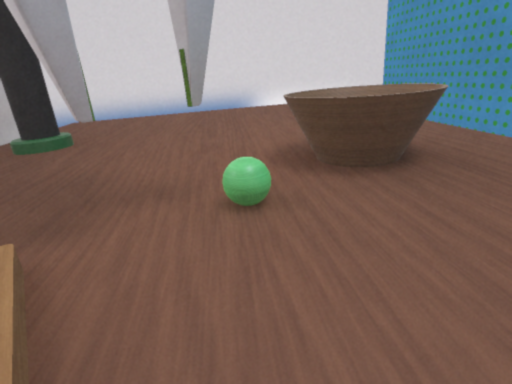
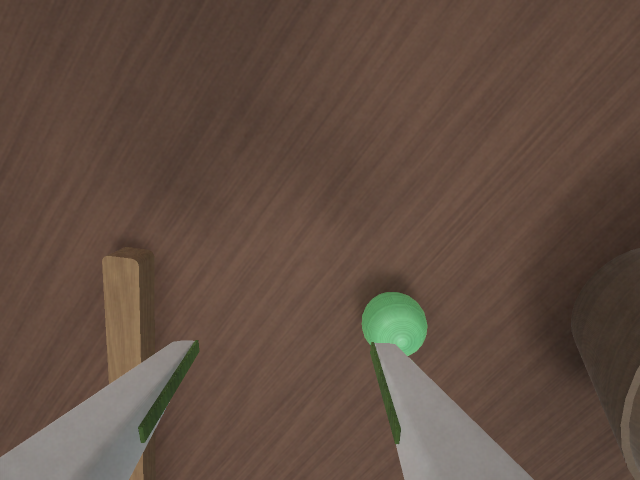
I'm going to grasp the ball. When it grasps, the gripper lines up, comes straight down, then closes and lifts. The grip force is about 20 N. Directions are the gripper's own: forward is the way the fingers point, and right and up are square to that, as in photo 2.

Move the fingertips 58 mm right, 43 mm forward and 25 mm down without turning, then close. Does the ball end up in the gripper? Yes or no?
No
